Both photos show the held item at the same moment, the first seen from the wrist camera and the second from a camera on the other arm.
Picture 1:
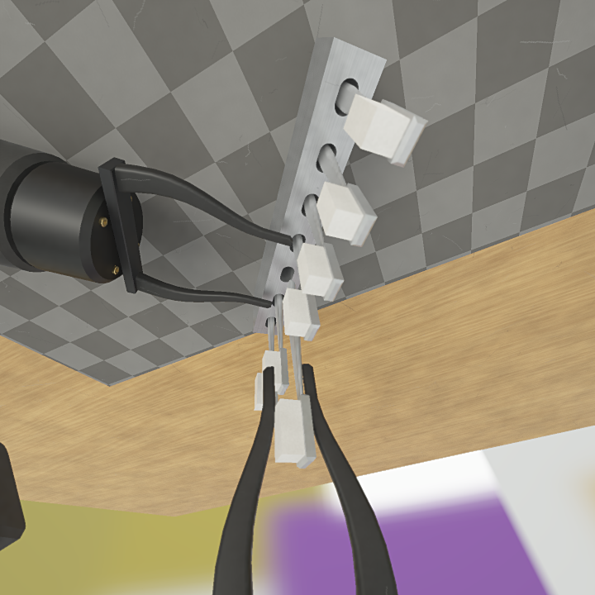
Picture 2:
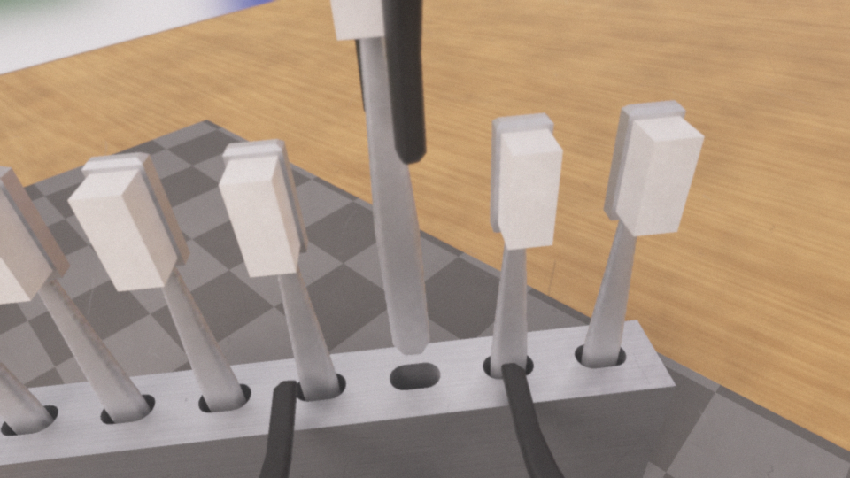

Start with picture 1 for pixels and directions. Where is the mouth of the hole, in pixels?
(287, 274)
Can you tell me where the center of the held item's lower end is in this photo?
(290, 283)
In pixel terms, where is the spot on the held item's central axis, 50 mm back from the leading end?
(295, 343)
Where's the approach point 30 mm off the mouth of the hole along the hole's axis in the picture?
(290, 305)
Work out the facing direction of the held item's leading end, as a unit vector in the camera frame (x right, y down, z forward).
[-0.08, -0.68, 0.73]
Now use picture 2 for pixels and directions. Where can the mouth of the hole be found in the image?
(414, 376)
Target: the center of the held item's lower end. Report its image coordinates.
(412, 350)
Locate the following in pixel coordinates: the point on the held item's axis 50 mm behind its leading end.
(392, 191)
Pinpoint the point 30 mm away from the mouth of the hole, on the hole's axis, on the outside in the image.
(406, 294)
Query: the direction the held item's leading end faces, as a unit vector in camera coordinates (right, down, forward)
[0.08, 0.79, 0.61]
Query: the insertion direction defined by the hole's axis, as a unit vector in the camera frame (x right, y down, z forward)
[0.06, 0.80, 0.60]
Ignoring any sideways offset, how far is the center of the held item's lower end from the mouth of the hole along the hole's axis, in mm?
8.4 mm
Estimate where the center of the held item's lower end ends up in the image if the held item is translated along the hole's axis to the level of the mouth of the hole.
(414, 371)
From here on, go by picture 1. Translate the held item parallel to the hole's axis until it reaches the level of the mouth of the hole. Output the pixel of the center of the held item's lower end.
(289, 275)
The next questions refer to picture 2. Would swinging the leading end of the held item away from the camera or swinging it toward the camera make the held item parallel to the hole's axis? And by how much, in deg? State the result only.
toward, 1°
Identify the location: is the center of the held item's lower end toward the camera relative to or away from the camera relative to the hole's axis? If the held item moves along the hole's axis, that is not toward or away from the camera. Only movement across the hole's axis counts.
away
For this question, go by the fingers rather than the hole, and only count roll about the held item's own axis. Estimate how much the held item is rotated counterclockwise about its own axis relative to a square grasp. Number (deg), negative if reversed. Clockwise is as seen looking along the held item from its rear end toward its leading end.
-19
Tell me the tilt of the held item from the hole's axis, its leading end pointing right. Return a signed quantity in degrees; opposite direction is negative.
1
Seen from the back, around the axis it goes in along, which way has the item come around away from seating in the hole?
Clockwise
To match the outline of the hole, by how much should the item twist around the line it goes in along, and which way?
Anticlockwise, 3°.
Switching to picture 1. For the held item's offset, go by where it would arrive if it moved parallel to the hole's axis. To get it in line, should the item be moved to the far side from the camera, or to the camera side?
To the camera side, 0.6 mm.
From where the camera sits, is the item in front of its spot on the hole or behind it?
behind
